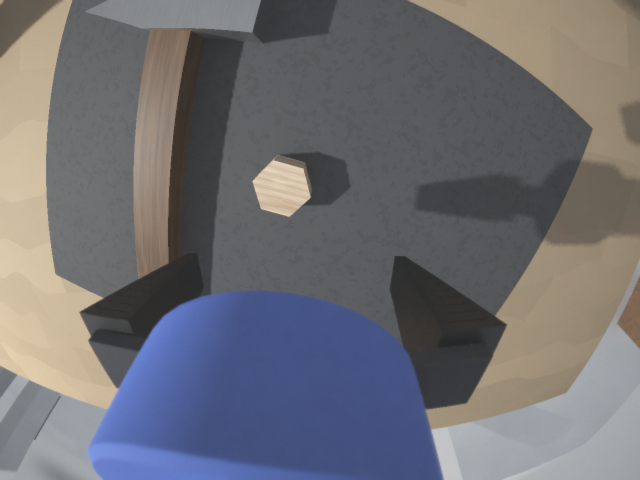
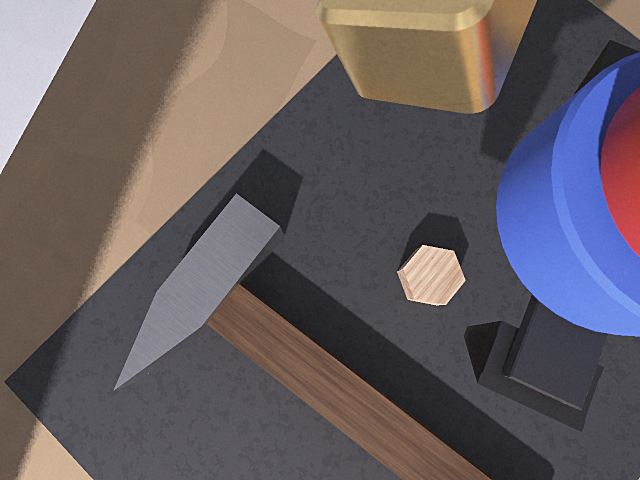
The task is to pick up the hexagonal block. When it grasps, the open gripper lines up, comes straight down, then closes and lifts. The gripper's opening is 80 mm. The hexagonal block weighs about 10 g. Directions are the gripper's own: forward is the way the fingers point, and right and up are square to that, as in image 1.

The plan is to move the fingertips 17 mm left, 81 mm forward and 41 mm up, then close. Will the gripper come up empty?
Yes

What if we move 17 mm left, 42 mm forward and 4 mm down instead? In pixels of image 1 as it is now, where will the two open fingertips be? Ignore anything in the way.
(200, 236) and (343, 237)

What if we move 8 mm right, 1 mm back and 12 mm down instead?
(222, 296) and (407, 299)

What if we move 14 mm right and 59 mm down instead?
(249, 365) and (400, 365)

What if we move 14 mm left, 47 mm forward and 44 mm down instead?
(218, 289) and (344, 292)

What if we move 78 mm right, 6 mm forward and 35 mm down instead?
(375, 326) and (510, 316)

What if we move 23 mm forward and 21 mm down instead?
(222, 281) and (377, 284)

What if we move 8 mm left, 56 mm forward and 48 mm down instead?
(231, 288) and (352, 290)

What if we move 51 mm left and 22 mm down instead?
(122, 302) and (271, 314)
